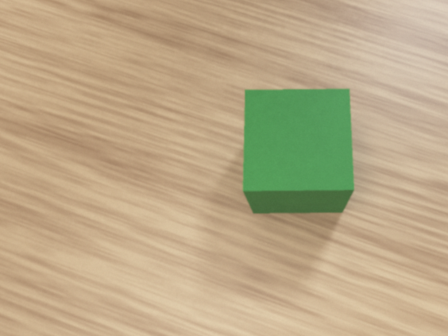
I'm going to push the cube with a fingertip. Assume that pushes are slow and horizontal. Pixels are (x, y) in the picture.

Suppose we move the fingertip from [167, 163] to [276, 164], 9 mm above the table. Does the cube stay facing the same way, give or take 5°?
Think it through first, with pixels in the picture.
In the picture, it goes mostly right.
The center of mass is at [297, 156]. Projected to the push's height, it's at [297, 164].
The push's line passes through the center of mass.
Pushing right, through the center of mass, slides it with almost no turn.
Answer: Yes
